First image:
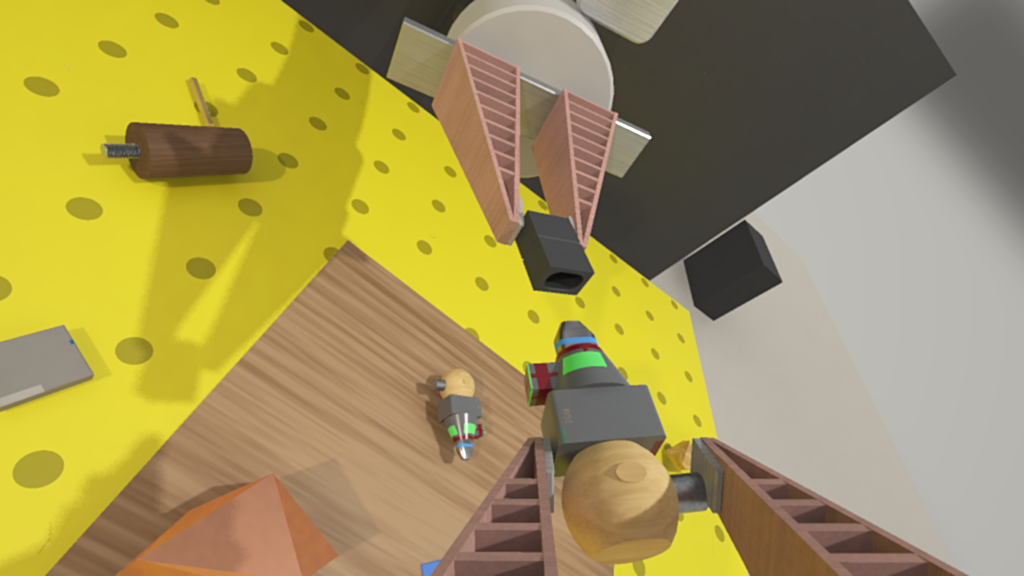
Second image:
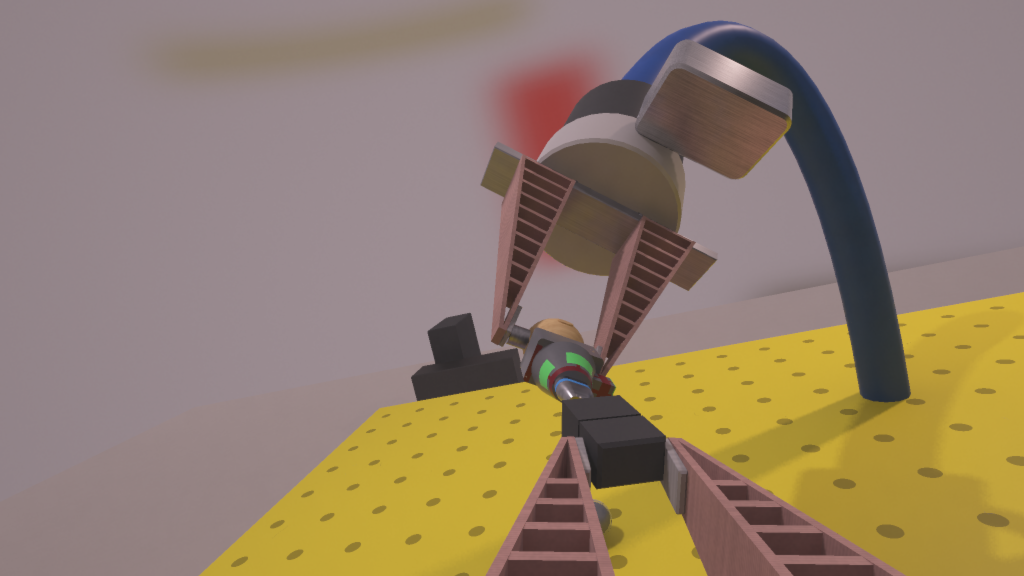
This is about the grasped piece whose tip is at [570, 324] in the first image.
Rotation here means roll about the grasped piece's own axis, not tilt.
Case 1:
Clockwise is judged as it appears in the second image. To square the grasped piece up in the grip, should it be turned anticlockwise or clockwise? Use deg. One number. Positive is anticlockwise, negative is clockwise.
-6
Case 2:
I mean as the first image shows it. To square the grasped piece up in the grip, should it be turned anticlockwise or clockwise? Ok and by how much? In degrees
anticlockwise, 6 deg
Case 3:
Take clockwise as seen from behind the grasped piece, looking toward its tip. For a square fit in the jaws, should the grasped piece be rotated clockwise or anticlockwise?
anticlockwise
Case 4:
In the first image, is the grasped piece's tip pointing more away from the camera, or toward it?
away
